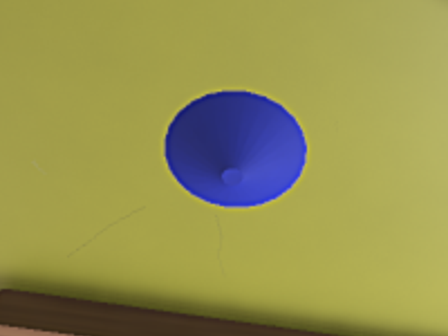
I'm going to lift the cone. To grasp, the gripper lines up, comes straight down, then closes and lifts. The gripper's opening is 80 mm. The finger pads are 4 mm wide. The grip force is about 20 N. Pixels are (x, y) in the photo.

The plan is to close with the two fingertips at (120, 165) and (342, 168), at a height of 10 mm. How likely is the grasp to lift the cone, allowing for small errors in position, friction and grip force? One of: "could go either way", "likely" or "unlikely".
unlikely
